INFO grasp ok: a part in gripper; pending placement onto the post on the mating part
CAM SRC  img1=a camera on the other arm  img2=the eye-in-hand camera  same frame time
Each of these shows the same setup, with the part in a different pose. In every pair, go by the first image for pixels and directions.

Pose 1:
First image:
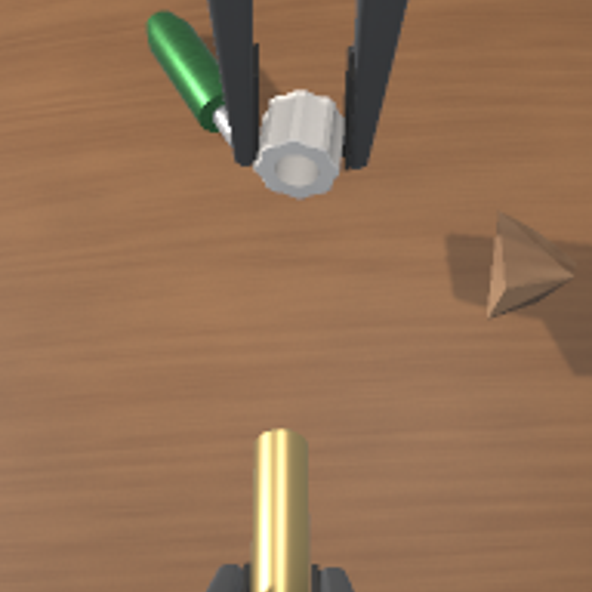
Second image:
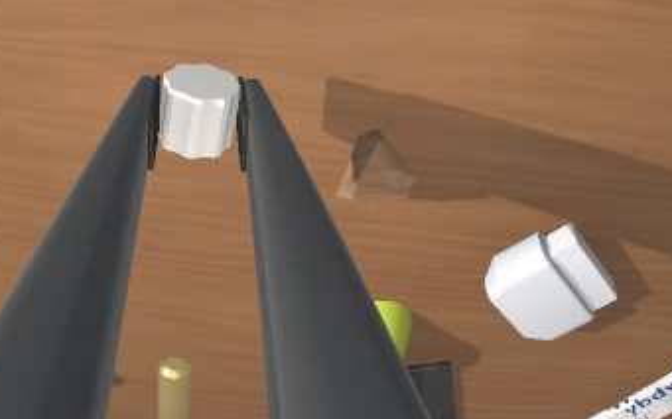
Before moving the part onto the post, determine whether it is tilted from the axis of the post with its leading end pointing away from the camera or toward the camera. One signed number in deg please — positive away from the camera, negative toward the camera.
5.3

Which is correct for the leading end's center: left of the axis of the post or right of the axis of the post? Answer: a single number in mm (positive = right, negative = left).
2.9

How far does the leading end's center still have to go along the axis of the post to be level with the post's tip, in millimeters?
64.5 mm

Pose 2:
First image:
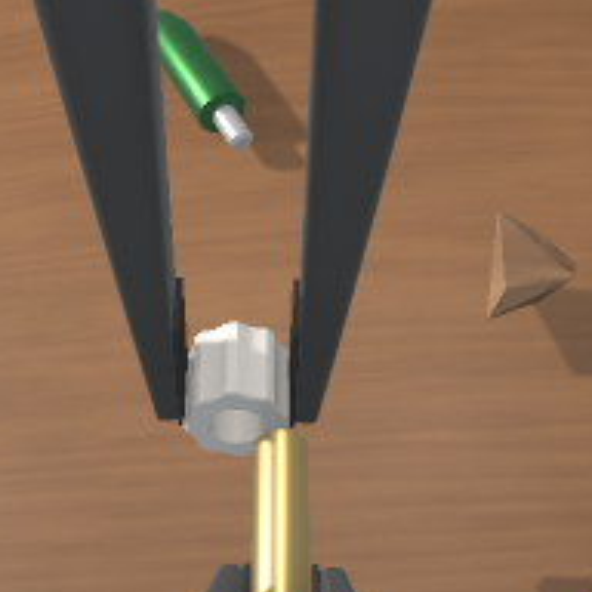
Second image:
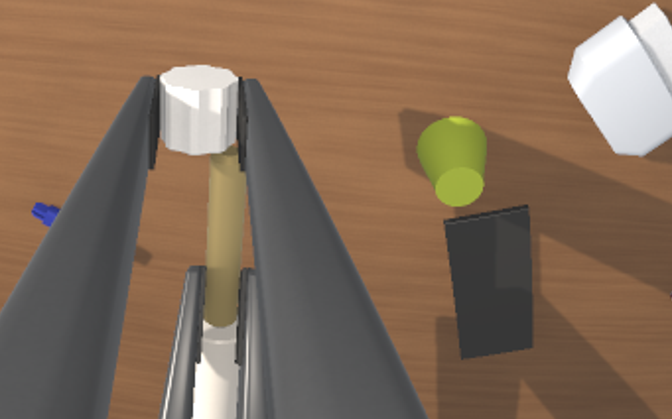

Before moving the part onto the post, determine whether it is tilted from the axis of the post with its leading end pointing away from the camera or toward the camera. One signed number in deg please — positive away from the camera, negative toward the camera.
-0.8

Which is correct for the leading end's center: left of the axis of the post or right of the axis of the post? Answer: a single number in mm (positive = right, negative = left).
-6.8

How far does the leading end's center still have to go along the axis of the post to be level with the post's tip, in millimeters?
2.2 mm

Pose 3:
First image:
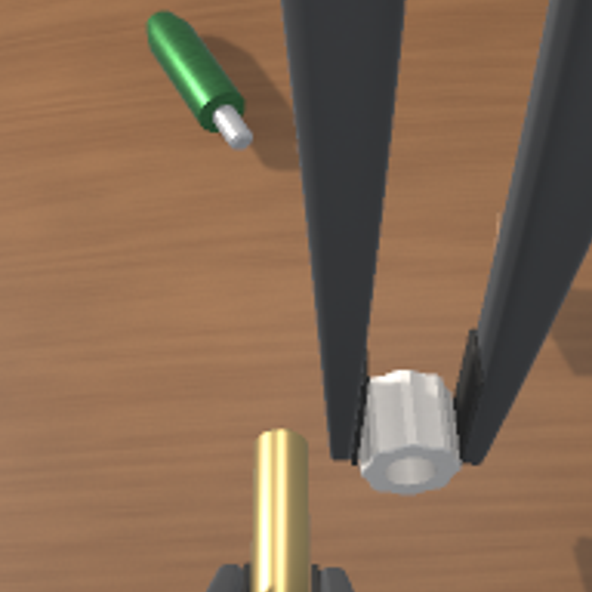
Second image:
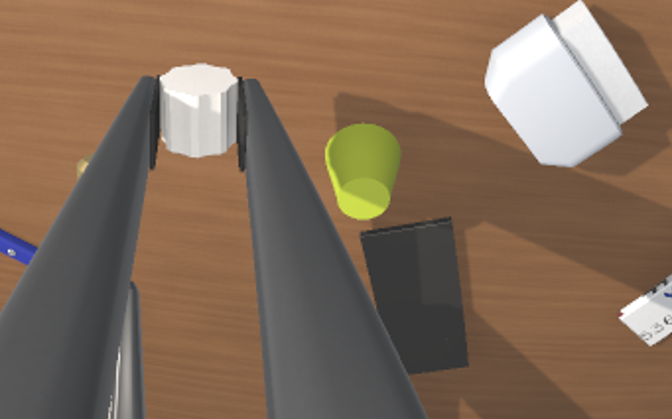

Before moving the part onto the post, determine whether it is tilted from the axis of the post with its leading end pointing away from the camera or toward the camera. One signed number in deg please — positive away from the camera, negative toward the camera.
4.2

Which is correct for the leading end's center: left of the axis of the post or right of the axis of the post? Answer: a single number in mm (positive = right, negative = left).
19.8

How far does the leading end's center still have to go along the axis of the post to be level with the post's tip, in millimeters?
0.7 mm

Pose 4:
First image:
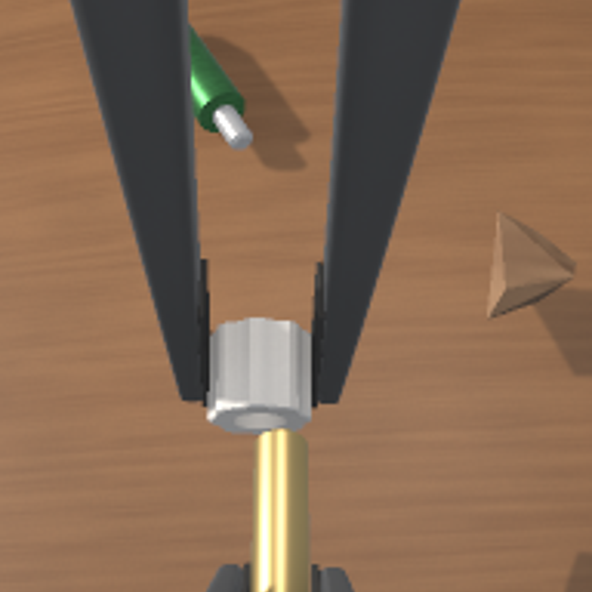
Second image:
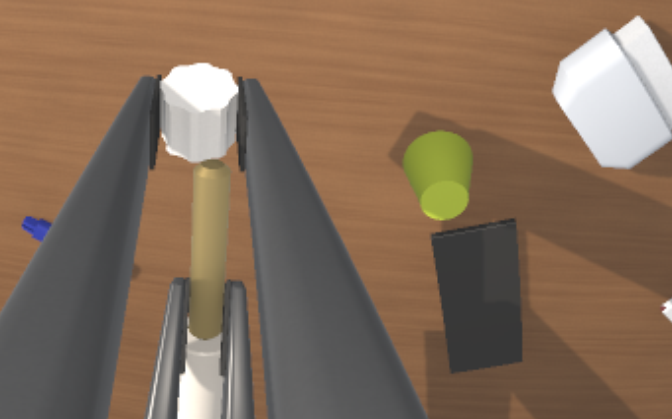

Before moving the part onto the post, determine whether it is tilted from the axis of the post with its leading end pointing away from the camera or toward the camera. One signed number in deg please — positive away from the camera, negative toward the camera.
20.3

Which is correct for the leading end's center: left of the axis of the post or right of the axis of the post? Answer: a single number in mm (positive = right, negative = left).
-3.2

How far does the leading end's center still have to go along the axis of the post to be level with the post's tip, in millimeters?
5.1 mm

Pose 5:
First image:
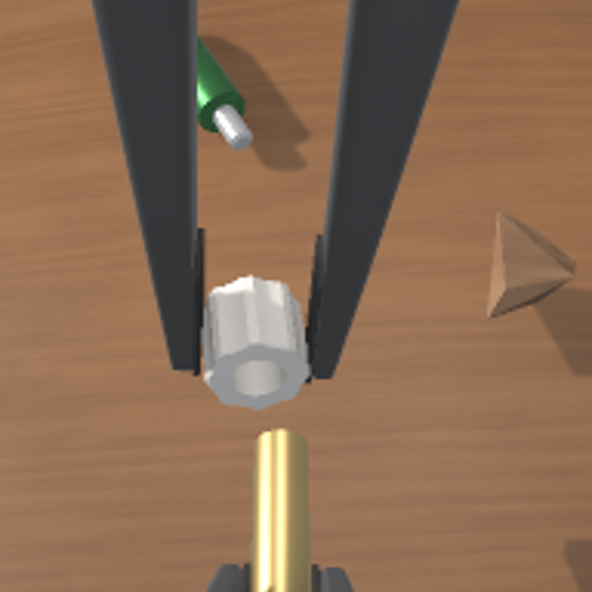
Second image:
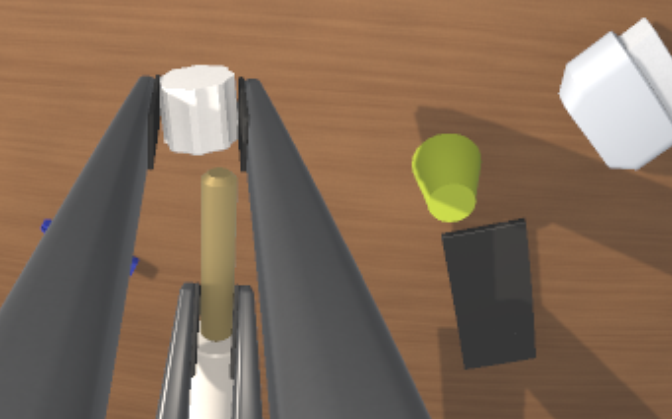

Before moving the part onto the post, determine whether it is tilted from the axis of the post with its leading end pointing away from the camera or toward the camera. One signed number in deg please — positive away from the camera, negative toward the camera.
-1.0

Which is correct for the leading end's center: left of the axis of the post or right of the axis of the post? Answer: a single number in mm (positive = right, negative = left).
-3.6

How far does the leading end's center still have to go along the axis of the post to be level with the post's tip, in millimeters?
9.2 mm
